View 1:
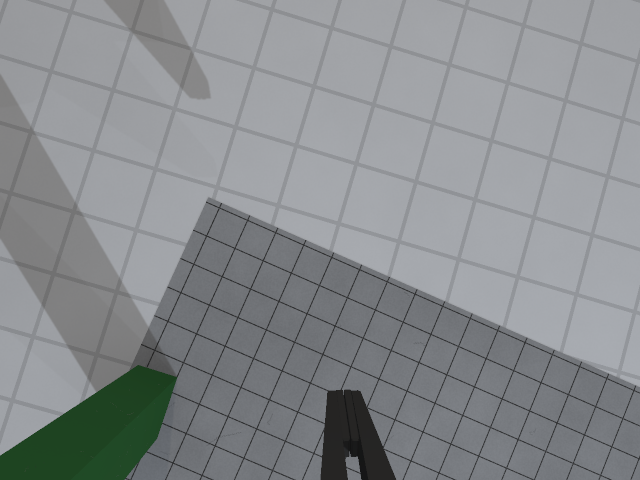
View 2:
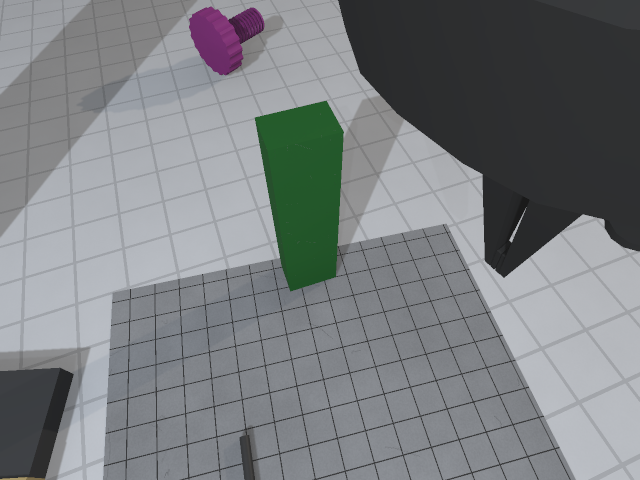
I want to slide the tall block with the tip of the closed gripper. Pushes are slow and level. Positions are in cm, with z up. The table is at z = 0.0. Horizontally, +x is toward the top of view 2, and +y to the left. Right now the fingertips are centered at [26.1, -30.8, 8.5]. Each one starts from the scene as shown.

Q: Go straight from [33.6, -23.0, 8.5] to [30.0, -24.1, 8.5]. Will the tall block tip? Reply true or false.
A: true

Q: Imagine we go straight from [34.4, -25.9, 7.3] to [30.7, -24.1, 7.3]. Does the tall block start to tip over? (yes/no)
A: yes

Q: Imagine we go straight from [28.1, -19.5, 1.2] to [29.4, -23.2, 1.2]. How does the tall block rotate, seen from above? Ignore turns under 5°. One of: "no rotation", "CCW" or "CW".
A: CCW

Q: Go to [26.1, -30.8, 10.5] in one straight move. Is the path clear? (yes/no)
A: yes
